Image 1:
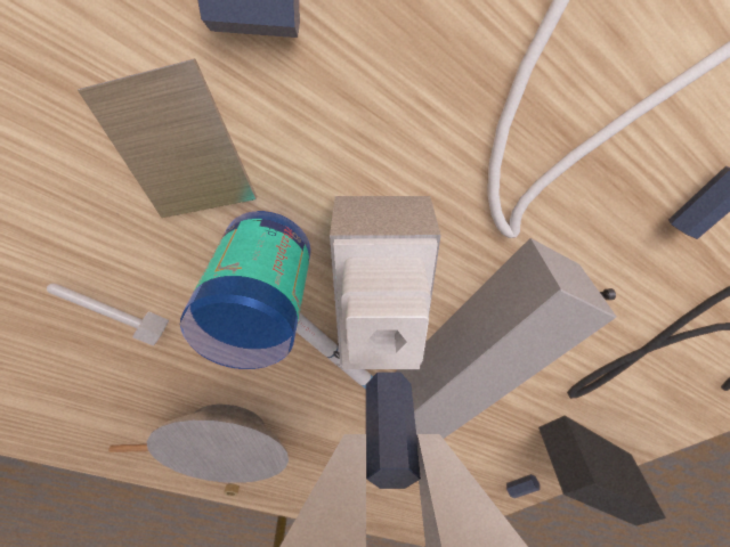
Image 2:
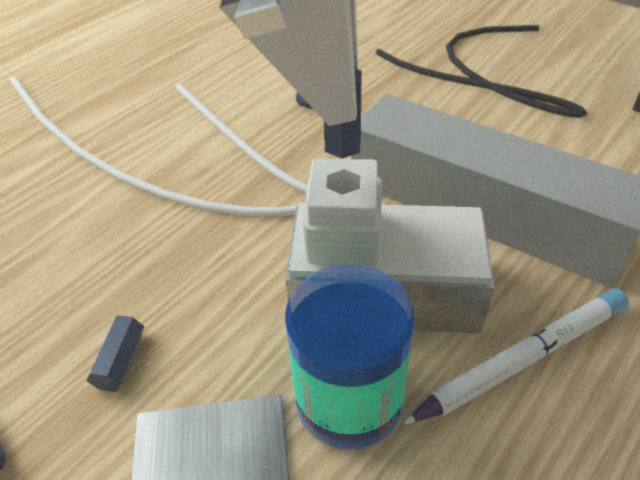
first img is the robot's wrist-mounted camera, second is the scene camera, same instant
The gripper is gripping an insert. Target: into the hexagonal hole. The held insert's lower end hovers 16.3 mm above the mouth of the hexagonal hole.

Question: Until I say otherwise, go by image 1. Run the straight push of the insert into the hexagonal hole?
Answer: Yes. It's lined up and straight, so push it straight in.
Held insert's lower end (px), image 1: (388, 383)
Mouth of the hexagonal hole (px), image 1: (386, 342)
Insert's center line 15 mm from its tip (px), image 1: (390, 429)
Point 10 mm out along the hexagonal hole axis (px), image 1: (387, 366)
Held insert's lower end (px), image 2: (342, 146)
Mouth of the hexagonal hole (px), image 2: (343, 181)
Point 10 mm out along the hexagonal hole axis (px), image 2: (343, 160)
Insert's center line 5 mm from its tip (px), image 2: (342, 135)
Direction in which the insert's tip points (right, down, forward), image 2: [0.03, 0.68, 0.73]
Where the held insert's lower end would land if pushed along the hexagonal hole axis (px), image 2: (343, 181)
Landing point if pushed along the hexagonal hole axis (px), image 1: (386, 342)
